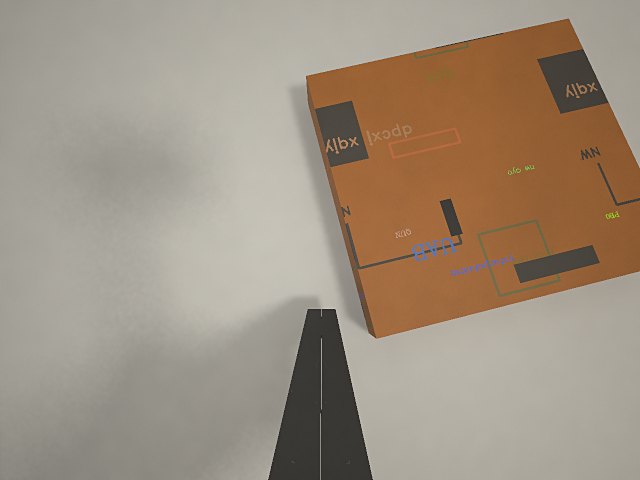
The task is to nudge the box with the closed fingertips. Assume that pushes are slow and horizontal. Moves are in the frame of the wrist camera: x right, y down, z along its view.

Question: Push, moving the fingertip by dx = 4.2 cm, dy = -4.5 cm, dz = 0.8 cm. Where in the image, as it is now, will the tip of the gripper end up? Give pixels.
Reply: (393, 234)

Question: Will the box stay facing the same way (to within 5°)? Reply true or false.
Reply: true

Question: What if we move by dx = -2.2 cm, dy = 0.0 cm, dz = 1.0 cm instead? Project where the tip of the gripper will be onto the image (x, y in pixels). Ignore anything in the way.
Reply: (284, 311)
